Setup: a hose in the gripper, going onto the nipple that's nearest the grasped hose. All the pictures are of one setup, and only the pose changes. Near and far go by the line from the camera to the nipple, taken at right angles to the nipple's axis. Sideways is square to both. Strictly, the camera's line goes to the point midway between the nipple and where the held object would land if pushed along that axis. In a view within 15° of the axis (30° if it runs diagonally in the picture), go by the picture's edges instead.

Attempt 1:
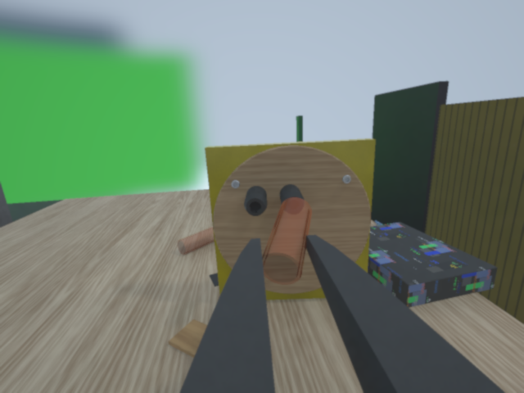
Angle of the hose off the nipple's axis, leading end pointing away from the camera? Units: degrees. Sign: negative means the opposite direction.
-8.7
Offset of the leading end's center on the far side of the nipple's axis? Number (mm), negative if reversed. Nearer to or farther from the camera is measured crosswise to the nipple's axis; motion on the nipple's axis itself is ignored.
-0.1
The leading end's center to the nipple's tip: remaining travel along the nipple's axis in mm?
11.9 mm

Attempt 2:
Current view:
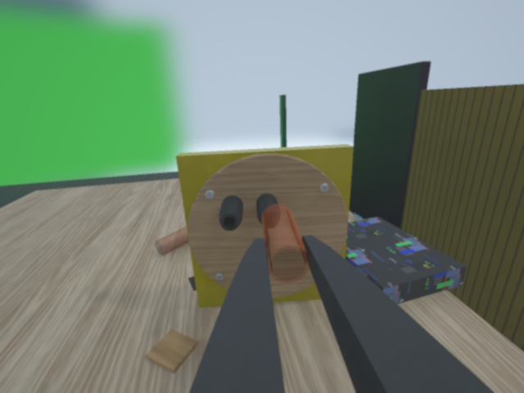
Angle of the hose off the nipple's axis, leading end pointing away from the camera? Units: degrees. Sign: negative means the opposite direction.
0.0
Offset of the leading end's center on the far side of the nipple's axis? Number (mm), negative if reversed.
-1.5
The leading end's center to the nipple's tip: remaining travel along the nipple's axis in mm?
3.1 mm

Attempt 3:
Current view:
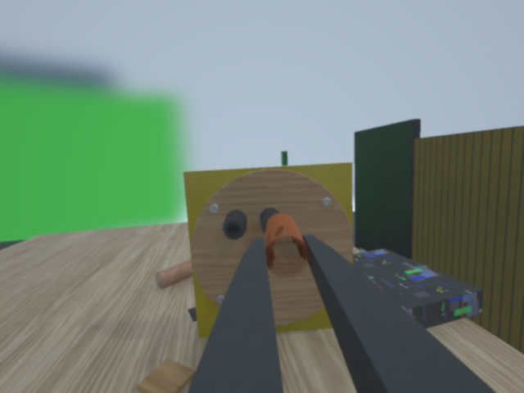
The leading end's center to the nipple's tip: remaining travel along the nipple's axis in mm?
Unclear from this far: roughly 0 to 6 mm. A closer look would help.

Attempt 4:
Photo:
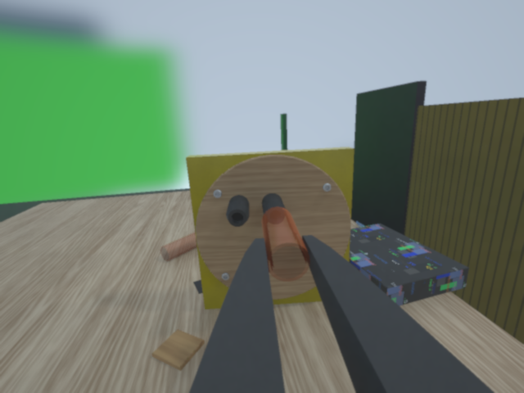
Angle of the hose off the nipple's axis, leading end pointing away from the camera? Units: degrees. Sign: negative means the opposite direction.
0.0
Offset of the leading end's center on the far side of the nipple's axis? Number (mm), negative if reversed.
0.0
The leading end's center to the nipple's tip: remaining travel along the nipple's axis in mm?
10.7 mm
